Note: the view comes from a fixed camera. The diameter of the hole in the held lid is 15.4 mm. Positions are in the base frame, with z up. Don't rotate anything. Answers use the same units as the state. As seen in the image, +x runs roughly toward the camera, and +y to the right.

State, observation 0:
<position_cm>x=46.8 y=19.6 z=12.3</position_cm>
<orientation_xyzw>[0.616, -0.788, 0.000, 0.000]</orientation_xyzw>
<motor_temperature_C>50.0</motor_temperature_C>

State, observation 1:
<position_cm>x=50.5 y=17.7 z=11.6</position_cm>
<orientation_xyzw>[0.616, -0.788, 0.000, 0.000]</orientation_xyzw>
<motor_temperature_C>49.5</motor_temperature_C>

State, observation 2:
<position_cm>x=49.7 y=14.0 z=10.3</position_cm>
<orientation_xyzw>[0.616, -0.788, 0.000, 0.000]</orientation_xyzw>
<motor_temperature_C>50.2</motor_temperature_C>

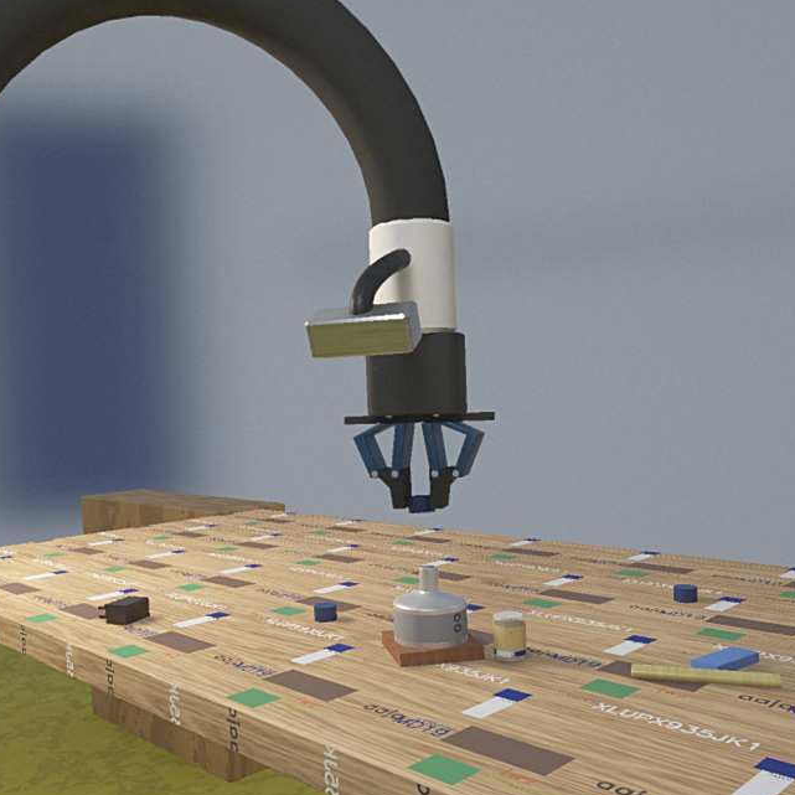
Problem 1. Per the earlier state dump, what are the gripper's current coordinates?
x=49.7 y=14.0 z=10.3
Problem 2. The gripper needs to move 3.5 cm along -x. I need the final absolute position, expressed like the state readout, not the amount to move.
x=46.2 y=14.0 z=10.3
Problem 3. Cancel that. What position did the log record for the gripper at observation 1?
x=50.5 y=17.7 z=11.6
